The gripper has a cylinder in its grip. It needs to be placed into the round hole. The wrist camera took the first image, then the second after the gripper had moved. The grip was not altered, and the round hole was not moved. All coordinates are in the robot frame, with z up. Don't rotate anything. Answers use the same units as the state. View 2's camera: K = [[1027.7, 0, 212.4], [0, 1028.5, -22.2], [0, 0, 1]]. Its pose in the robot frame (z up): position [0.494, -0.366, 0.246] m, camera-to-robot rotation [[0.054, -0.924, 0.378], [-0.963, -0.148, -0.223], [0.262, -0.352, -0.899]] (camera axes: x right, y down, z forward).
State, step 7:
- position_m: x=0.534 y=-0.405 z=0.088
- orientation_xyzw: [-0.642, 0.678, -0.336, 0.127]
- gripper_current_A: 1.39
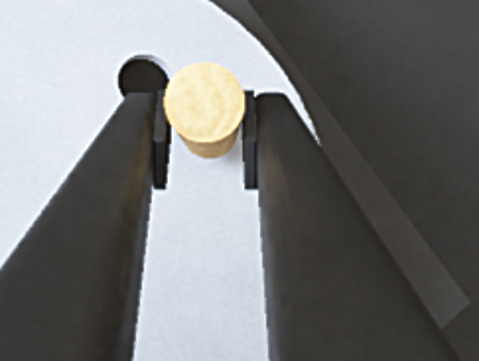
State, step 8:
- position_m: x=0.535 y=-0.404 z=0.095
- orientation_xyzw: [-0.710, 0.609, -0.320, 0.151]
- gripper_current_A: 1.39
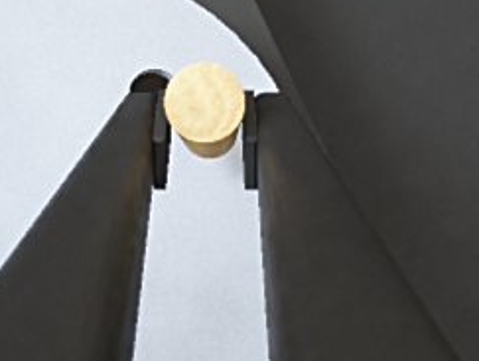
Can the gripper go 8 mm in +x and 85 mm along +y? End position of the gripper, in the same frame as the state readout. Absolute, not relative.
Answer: x=0.543 y=-0.319 z=0.095

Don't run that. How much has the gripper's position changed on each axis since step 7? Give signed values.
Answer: x=0.001 y=0.001 z=0.007

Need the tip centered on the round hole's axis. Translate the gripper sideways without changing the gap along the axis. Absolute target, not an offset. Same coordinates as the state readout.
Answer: x=0.544 y=-0.395 z=0.095
